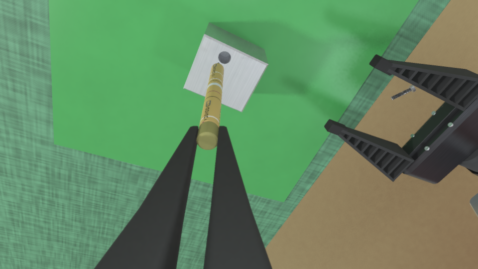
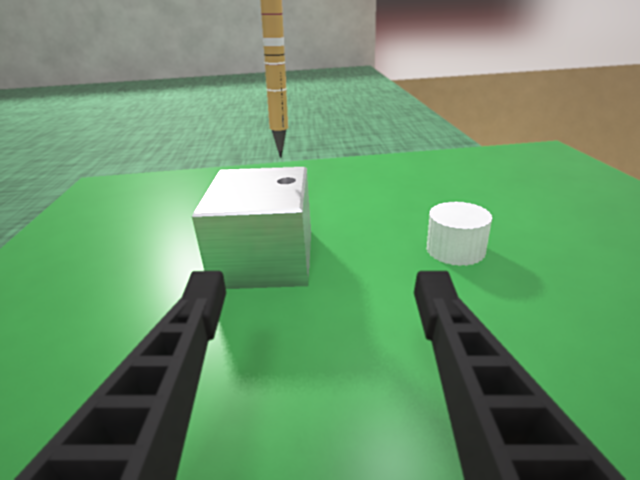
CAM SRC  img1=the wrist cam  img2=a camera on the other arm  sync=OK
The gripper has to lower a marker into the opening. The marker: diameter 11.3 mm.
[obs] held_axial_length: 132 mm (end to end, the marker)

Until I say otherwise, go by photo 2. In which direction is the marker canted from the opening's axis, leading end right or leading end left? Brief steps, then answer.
Leading end at (280, 157)
50 mm back along its center line: (275, 72)
If it were straight, that would be at (272, 72)
The difference has a component of 3.5 px right
At about 1.78 px/mm, that's 3.5 / 1.78 = 2.0 mm
Its rear end leans asin(2.0 / 50) = 2° that way, so its leading end points left
So: left
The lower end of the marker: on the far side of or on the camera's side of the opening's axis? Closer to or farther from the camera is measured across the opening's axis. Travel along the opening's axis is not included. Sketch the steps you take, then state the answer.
Photo 2: leading end at (280, 157), opening at (286, 180)
Photo 1: leading end at (218, 62), opening at (224, 57)
Let g be the gap along the axis, d the offset away from photo 2's camera, and s the offset to the right in photo 2
s ≈ -2.0 mm
In photo 2 it looks 14.5 mm out along the axis: 0.93 g + 0.36 d = 14.5
In photo 1 it looks -5.0 mm across the axis (right is positive): -0.99 d + 0.17 s = -5.0
Solving: g = 13.8 mm, d = 4.7 mm
So: far side
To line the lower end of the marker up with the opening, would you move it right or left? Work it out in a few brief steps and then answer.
Leading end at (280, 157), opening at (286, 180)
Gap along the axis ≈ 13.8 mm
Pushed straight in, it lands at (282, 178)
Its miss has a component of 3.1 px left
Scale that way ≈ 1.57 px/mm
Offset = 3.1 / 1.57 = 2.0 mm
So: right
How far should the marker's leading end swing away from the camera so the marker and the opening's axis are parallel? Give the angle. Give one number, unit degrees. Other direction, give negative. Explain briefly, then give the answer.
If it were straight, the marker would be seen about 72° from end-on
It's seen about 71° from end-on
Its rear end leans 72 - 71 = 1° towards the camera, so its leading end points away from the camera
So: -1
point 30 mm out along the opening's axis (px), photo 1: (223, 68)
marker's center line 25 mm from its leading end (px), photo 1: (217, 71)
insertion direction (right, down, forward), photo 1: [0.00, -0.57, 0.82]
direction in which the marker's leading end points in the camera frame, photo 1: [-0.02, -0.54, 0.84]
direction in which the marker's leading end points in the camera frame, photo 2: [0.01, 0.87, 0.50]
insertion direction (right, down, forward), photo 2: [0.05, 0.87, 0.50]
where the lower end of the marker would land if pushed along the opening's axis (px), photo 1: (219, 58)
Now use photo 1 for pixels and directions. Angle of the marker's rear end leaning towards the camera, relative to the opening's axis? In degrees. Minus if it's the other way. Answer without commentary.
2
